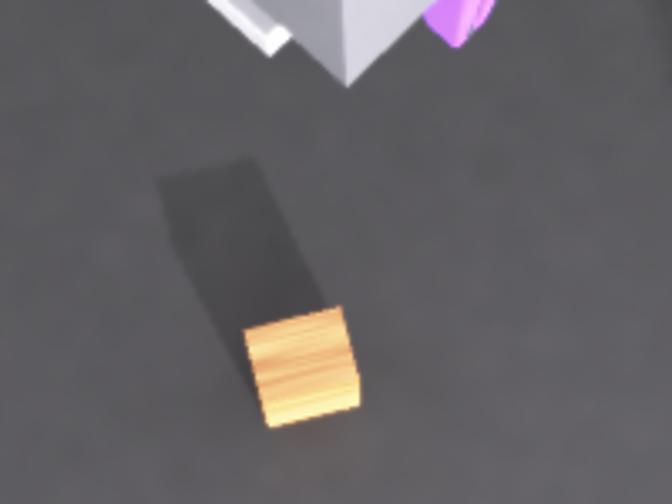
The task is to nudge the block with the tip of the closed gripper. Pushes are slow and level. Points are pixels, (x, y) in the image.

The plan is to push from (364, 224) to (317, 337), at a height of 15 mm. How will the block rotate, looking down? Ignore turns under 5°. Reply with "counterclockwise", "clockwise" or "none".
clockwise
